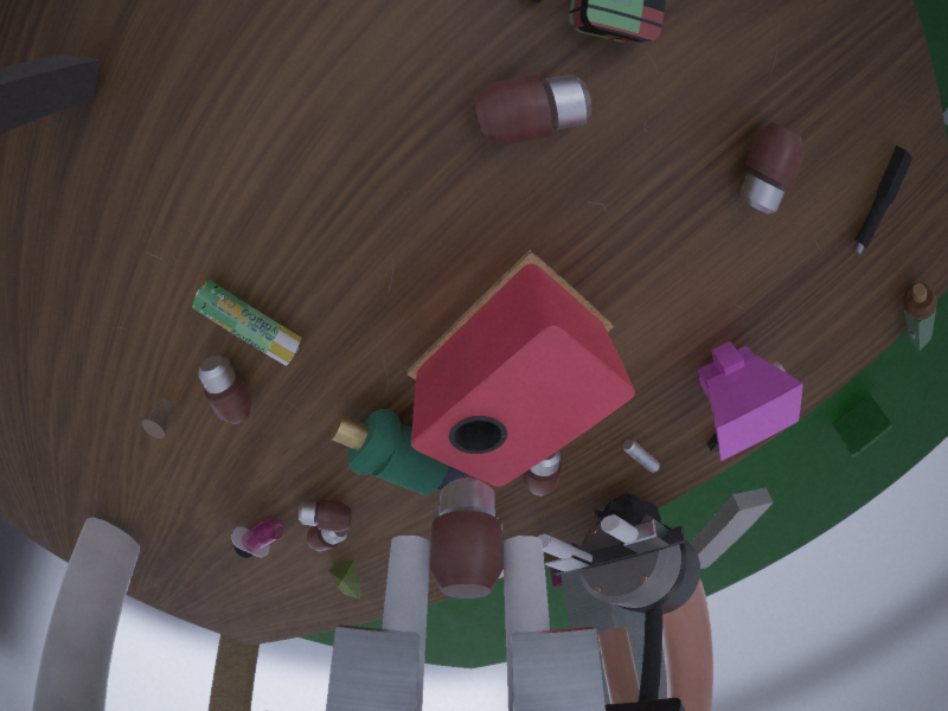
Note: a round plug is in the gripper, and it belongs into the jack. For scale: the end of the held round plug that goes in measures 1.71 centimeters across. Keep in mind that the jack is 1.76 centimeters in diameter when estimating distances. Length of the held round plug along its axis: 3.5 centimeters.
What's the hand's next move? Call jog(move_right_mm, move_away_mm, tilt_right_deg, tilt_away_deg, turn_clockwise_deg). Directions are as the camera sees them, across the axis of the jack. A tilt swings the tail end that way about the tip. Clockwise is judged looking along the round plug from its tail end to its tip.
jog(4.8, 6.9, 3, -1, 0)
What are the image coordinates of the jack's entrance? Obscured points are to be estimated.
(478, 436)
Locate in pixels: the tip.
(467, 488)
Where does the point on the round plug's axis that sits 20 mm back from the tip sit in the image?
(466, 544)
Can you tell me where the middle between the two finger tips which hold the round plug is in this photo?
(466, 543)
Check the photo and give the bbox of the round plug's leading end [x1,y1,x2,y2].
[448, 477, 486, 497]
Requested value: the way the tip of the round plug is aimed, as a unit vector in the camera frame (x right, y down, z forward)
[0.00, -0.64, 0.76]
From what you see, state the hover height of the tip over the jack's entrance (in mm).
27.1
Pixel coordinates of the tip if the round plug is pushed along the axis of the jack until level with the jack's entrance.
(464, 424)
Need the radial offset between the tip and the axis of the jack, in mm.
8.4
